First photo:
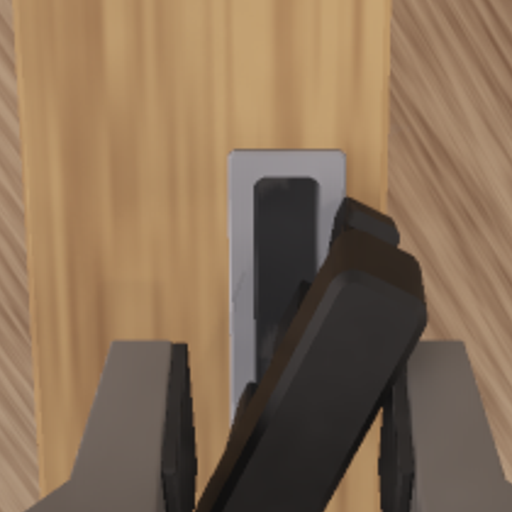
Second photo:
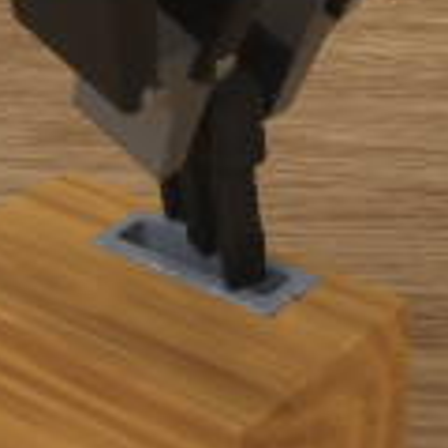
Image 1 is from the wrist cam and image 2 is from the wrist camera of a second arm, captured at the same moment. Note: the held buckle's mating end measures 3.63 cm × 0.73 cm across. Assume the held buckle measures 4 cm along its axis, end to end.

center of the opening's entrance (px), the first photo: (287, 313)
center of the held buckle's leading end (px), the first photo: (314, 312)
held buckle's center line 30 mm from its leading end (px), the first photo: (302, 413)
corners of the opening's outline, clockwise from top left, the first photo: (253, 176), (320, 176), (319, 441), (255, 441)
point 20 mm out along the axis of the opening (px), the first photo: (286, 380)
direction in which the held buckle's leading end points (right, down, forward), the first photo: [0.07, -0.21, 0.98]
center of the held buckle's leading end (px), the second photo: (213, 245)
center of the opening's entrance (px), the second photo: (201, 256)
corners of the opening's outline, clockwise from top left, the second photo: (112, 235), (143, 217), (295, 277), (265, 298)
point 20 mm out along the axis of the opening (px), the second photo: (195, 159)
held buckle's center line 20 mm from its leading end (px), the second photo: (201, 151)
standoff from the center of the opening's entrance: 0.4 mm
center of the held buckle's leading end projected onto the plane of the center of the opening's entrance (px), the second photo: (213, 247)
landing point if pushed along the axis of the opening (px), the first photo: (314, 311)
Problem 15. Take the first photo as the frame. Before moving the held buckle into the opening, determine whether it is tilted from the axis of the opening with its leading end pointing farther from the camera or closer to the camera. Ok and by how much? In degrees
farther, 1.8°
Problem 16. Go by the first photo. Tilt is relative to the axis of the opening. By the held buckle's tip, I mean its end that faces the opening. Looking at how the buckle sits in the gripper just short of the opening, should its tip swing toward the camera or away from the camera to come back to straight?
Its tip should swing 1.8° toward the camera.
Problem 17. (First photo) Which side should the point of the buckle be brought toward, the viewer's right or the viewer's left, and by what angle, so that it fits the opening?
The viewer's left, 3.7°
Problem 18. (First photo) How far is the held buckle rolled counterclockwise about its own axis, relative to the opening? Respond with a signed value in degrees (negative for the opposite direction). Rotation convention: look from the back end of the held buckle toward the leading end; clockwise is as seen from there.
-25.9
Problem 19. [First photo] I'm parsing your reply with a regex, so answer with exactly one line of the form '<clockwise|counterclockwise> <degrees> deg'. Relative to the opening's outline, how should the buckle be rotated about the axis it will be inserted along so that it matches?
counterclockwise 25.9 deg
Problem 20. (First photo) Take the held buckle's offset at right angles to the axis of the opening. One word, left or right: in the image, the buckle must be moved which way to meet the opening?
left
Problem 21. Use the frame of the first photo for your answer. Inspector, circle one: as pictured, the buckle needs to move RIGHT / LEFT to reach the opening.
Left
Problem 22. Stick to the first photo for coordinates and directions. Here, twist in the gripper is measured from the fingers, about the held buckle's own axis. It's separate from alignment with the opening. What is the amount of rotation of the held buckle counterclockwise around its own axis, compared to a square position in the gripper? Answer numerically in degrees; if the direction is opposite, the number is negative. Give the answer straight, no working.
-26.0
